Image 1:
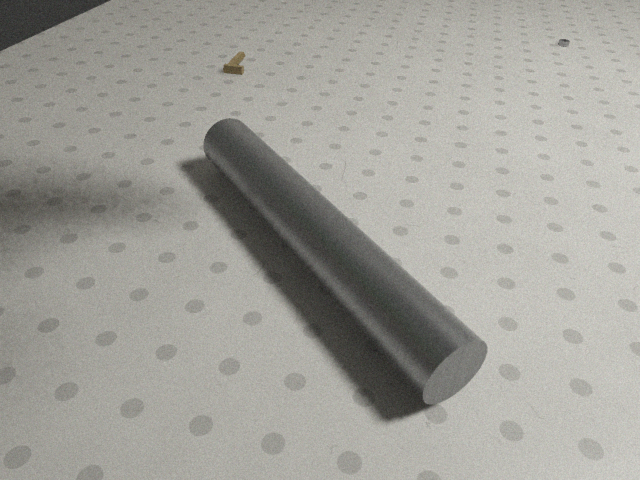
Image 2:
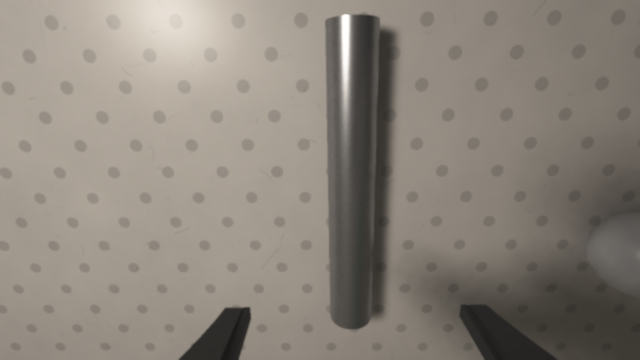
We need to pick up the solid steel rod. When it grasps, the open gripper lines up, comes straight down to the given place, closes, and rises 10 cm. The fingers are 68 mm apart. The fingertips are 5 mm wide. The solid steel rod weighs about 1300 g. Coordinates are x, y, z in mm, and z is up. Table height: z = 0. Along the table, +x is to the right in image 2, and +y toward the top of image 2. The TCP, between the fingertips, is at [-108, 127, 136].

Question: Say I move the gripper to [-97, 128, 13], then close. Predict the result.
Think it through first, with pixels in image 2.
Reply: Open fingertips: [304, 188] and [402, 186]
Their height above the table: 13 mm
Way in: clear.
The fingers overlap it by 19 mm from their tips.
Width at the pads: 31 mm
Once gripped, the pads press on it head-on.
Weight: about 1300 g
Center of mass: [351, 188], 1 mm horizontally from the middle of where it's gripped
The pads can hold that.
Answer: It's held firmly, and lifts cleanly.

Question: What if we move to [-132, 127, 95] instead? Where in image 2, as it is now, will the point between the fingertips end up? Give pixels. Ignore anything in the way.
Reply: [291, 248]

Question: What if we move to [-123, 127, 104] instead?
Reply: [311, 259]

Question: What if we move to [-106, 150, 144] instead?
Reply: [364, 262]

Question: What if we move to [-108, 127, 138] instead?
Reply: [355, 314]
